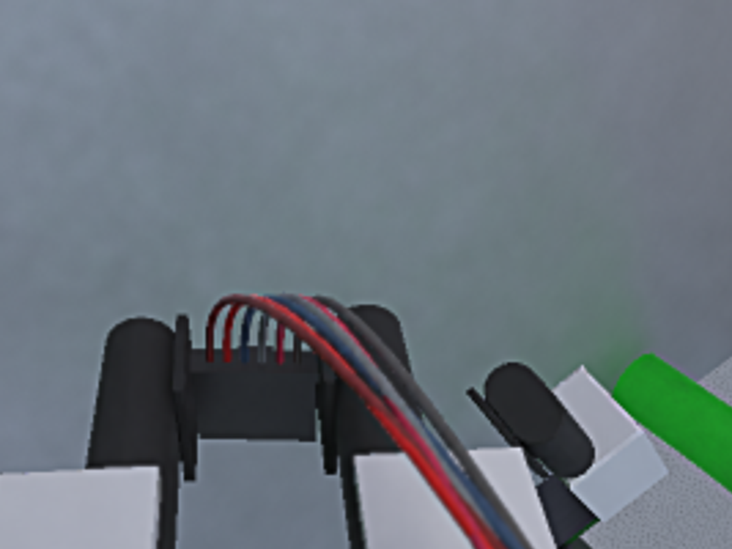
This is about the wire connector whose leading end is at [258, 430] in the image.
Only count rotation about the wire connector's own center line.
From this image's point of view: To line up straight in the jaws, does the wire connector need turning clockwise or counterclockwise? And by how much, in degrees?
6° counterclockwise
